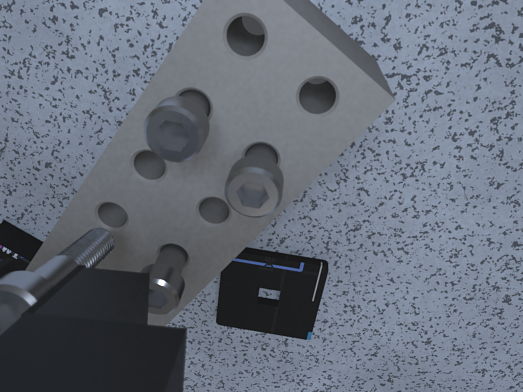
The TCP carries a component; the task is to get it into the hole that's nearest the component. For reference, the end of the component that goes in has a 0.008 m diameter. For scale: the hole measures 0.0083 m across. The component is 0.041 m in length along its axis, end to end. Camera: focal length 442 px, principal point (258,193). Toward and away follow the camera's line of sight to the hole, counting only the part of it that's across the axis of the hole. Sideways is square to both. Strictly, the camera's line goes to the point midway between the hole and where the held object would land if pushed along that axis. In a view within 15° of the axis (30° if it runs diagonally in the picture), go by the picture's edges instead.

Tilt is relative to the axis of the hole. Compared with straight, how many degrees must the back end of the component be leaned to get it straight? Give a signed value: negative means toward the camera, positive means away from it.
+18°
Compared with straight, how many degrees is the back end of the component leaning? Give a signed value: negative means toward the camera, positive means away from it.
-18°
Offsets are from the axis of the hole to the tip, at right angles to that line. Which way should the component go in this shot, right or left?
It should go left.
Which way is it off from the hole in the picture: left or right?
Right
